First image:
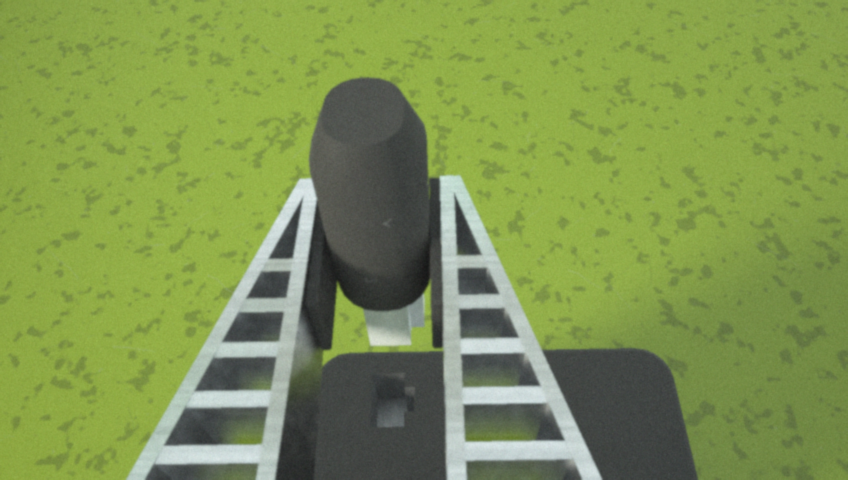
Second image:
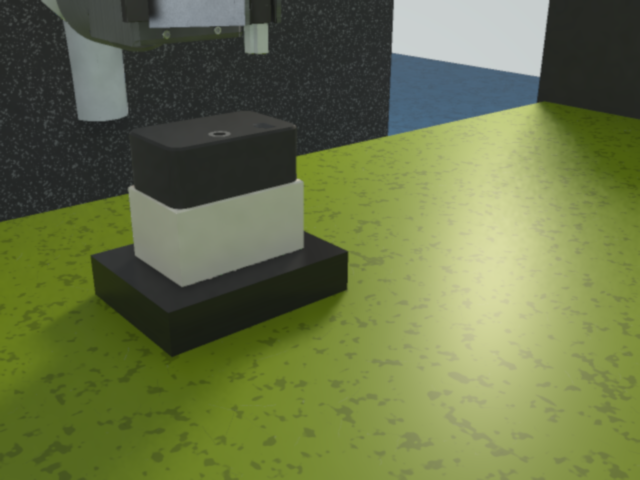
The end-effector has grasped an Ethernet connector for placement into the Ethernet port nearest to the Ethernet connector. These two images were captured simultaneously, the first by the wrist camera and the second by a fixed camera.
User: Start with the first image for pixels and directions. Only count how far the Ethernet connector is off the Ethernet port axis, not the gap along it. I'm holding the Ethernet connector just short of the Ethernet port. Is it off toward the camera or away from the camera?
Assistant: It's off toward the camera.

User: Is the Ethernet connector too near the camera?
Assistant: Yes

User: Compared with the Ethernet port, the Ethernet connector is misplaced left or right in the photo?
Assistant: Right

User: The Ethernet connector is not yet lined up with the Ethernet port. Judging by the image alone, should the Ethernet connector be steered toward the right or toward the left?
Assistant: Toward the left

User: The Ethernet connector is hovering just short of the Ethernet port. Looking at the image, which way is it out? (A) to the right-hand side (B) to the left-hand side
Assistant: A
